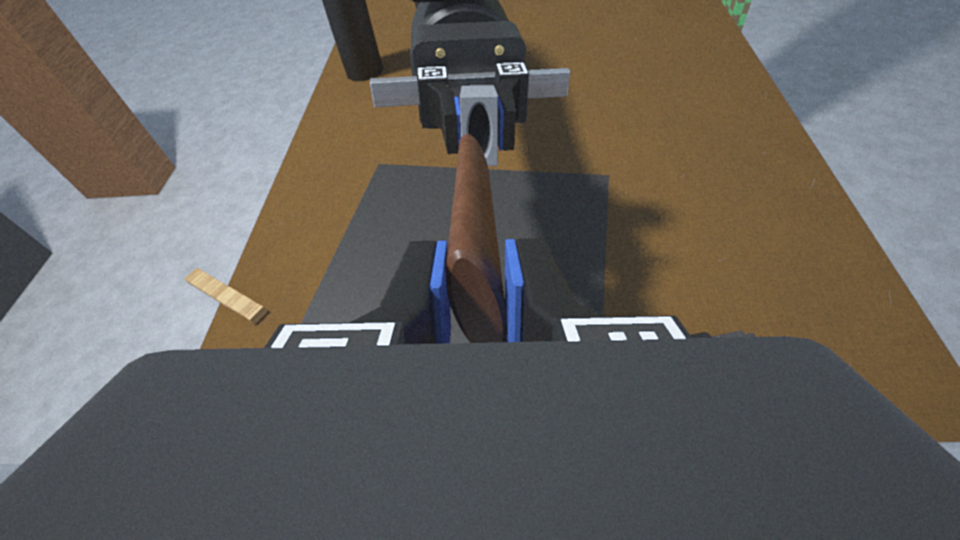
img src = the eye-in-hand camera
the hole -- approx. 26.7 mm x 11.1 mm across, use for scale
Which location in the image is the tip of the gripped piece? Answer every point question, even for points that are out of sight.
(474, 164)
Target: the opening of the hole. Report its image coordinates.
(479, 132)
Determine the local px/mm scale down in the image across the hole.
2.1
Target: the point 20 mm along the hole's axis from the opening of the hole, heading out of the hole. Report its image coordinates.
(480, 141)
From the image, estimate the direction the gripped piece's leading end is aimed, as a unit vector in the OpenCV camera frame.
[-0.01, -0.45, 0.89]
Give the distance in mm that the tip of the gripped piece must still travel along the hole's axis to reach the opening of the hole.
Can't tell exactly from nearly end-on: about 17 to 42 mm. A look from the side would settle it.
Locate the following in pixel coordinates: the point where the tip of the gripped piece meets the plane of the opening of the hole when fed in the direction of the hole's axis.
(474, 145)
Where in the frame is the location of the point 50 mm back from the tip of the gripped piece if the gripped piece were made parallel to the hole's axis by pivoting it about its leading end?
(475, 202)
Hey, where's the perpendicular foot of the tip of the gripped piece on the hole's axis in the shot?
(480, 149)
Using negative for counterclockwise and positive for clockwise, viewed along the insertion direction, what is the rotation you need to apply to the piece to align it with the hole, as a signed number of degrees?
+16°
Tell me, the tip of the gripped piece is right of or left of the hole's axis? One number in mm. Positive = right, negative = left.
-3
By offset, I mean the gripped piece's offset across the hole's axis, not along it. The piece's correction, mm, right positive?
3 mm
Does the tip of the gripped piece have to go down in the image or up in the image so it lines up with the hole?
up
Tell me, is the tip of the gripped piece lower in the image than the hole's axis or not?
yes
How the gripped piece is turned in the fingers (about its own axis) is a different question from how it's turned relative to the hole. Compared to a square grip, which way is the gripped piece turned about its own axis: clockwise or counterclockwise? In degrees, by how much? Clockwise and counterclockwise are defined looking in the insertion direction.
counterclockwise, 16°
